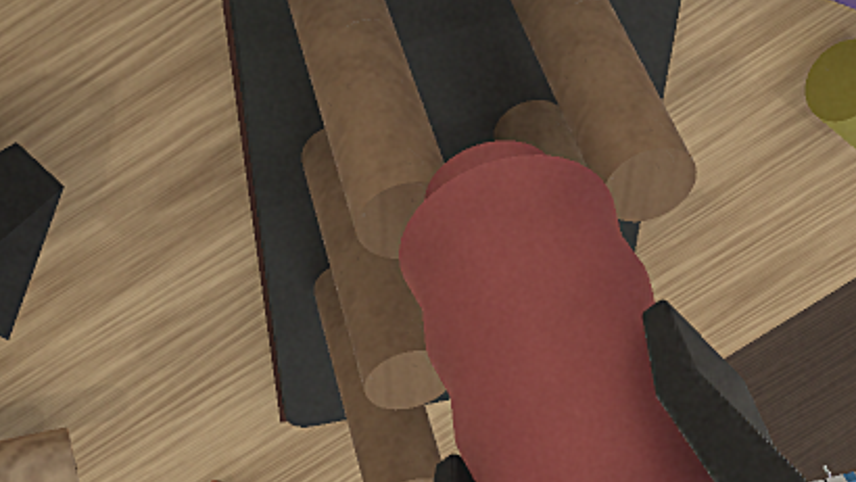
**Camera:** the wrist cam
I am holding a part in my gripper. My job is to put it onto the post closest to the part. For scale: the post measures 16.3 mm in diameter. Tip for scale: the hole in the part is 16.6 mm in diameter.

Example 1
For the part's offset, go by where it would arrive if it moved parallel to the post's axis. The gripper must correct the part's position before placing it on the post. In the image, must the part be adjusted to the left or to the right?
To the left

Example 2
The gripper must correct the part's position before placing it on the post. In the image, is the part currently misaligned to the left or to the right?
To the right
